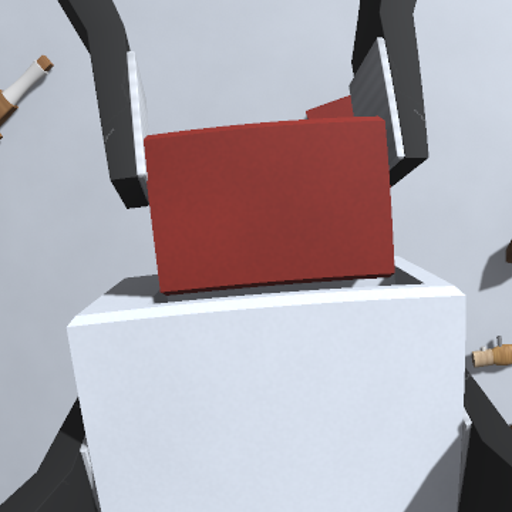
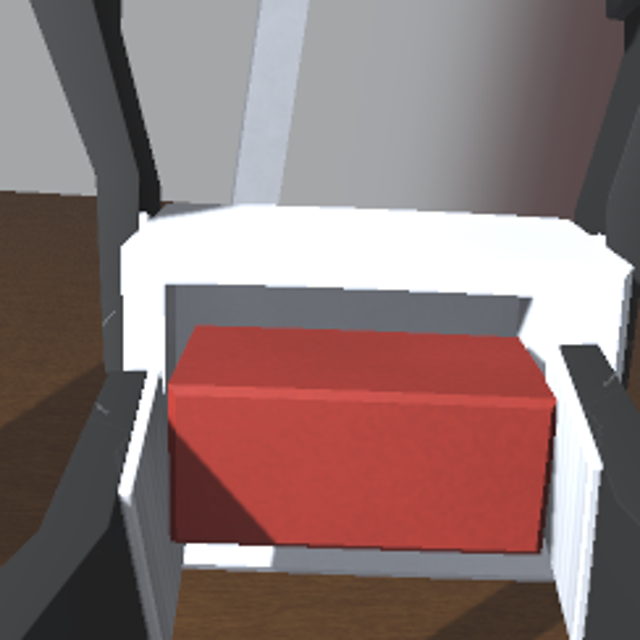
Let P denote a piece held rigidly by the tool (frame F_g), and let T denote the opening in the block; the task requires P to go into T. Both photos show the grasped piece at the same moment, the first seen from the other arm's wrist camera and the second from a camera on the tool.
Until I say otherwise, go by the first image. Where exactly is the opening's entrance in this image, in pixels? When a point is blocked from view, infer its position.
(283, 281)
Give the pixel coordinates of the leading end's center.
(276, 278)
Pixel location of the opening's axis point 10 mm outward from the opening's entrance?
(278, 221)
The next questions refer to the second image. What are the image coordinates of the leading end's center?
(354, 396)
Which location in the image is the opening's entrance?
(346, 379)
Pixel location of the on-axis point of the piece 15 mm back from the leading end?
(358, 438)
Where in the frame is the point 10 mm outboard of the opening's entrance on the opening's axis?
(347, 404)
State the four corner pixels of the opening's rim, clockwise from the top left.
(164, 282), (534, 296), (518, 473), (165, 459)
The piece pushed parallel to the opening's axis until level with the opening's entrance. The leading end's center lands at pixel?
(354, 396)
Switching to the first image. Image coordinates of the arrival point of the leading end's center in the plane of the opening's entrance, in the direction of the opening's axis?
(276, 279)
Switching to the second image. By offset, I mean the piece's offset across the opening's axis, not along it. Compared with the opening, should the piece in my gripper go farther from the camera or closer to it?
It should go closer to the camera.
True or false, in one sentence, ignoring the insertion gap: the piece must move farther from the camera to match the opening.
False, it must not move farther from the camera.
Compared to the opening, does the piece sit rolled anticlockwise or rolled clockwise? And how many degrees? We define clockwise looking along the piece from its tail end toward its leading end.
0°
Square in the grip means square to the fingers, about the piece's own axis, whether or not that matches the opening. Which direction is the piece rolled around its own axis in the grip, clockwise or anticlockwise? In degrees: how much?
6° clockwise
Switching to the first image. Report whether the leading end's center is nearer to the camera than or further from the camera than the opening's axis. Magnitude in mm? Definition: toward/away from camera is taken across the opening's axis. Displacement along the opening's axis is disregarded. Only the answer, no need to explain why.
2.0 mm further
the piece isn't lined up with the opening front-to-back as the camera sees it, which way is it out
back, away from the camera
